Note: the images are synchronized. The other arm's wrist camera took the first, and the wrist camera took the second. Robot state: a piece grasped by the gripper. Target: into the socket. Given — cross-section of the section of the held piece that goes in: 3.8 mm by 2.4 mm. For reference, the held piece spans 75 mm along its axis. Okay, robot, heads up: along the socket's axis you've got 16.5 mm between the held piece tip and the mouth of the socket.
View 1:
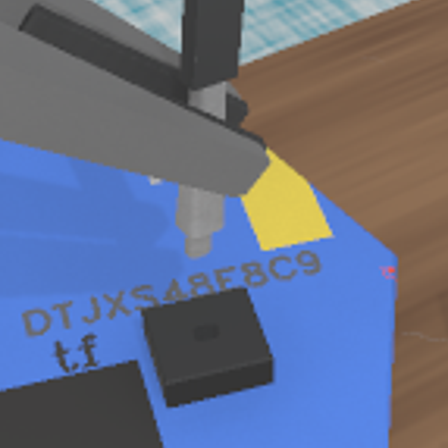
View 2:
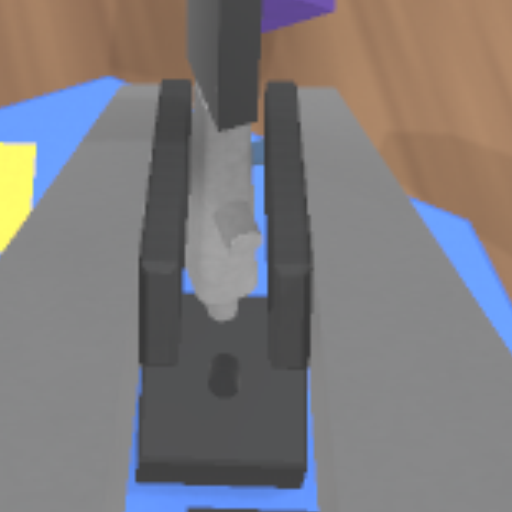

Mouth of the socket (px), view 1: x=206, y=332
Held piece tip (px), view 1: x=198, y=251
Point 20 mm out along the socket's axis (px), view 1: x=200, y=239
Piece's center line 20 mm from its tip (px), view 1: x=205, y=135
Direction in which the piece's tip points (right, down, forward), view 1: [-0.13, 0.68, 0.72]
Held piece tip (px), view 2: x=219, y=302
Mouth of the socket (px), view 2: x=224, y=375
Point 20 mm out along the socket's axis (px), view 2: x=237, y=283
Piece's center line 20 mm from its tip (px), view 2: x=221, y=162
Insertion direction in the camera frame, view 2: [-0.05, 0.50, 0.86]
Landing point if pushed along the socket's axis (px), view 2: x=210, y=376
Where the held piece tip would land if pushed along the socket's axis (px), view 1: x=203, y=326
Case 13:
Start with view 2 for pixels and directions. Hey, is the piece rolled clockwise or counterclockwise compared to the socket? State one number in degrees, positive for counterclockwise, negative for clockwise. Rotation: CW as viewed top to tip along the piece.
19.8
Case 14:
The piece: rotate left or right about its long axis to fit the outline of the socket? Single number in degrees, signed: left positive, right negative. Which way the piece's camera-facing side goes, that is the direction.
19.8
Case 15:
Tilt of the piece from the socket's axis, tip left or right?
Right
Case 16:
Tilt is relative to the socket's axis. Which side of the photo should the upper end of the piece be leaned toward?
The right.
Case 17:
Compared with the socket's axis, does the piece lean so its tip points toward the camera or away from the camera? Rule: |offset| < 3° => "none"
Toward
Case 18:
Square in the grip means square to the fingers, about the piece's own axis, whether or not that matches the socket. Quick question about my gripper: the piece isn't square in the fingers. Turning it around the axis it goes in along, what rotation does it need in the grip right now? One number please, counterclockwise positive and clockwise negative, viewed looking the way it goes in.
-19.8°
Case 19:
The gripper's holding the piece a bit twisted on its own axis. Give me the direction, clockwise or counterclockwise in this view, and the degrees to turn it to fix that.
Clockwise, 19.8°
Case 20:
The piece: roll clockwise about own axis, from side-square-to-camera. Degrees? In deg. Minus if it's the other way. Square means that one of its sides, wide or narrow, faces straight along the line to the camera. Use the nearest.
-19.4
